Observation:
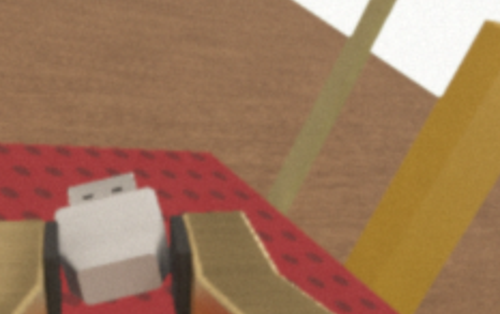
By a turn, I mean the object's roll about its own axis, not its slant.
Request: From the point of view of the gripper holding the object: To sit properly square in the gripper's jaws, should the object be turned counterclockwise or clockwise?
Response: clockwise
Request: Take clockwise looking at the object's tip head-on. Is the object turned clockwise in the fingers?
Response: yes
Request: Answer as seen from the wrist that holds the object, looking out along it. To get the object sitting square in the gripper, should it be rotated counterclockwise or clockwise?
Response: clockwise
